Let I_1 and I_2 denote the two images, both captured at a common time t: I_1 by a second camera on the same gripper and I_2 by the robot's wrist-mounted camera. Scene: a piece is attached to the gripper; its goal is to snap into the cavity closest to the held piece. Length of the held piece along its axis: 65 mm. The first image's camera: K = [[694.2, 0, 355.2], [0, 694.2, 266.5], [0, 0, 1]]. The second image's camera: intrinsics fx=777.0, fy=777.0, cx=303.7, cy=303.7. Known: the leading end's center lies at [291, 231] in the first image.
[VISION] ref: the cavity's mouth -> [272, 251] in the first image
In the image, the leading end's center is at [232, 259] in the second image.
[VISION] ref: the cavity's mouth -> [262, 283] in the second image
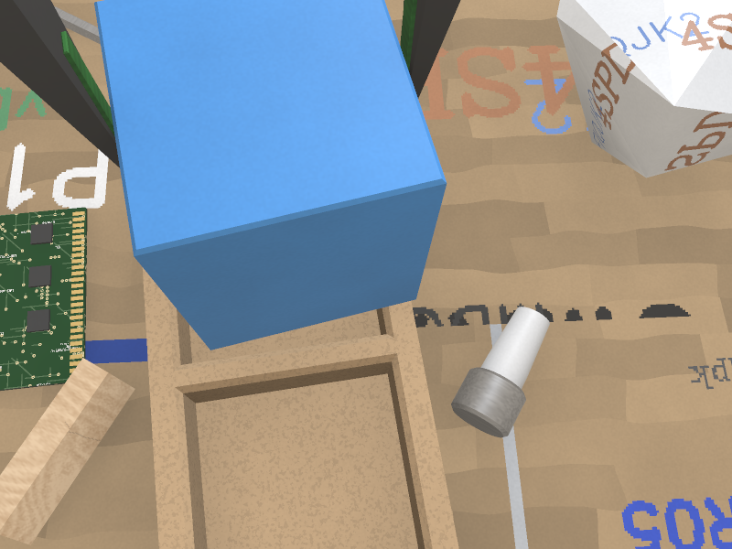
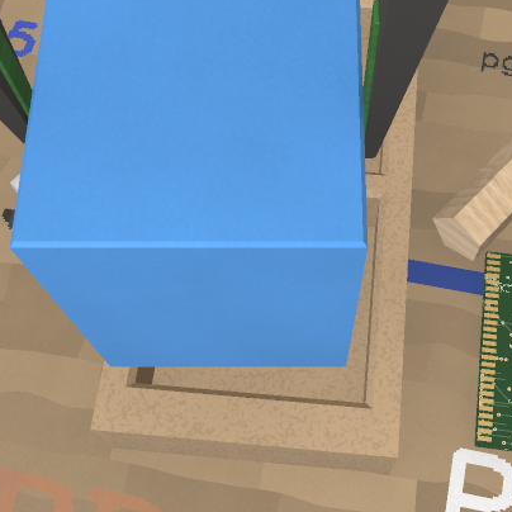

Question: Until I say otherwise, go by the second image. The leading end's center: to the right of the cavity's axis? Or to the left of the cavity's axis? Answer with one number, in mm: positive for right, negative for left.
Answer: -6.0
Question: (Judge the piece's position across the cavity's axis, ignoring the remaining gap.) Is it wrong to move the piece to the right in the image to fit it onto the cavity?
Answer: No
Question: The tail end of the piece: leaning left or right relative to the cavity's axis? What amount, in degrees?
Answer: 0.7° right
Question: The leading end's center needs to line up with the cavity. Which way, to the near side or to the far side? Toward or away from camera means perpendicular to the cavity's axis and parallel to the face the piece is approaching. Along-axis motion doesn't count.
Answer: near side
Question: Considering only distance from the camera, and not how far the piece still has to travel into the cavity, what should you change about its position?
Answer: Move it closer to the camera
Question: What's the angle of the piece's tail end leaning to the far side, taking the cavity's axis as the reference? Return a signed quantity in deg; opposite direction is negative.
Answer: -1.3
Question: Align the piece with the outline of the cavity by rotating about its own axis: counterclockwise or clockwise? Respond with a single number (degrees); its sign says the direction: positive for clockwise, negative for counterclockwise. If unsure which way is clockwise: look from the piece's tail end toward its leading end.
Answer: +5.4
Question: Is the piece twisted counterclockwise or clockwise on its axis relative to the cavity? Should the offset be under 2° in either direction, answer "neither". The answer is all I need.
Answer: counterclockwise
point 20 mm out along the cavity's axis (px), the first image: [264, 223]
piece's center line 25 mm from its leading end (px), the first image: [282, 188]
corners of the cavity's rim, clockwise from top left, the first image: [165, 176], [354, 151], [387, 332], [179, 363]
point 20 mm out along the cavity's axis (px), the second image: [256, 248]
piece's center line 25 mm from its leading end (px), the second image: [221, 210]
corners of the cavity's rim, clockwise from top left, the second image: [170, 179], [380, 195], [366, 401], [133, 380]
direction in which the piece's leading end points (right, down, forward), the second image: [0.00, 0.35, 0.94]
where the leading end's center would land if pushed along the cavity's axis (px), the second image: [237, 281]
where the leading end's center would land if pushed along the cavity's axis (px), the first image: [294, 249]
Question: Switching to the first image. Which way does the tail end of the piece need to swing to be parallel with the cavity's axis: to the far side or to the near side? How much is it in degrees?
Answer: 1.1° to the near side
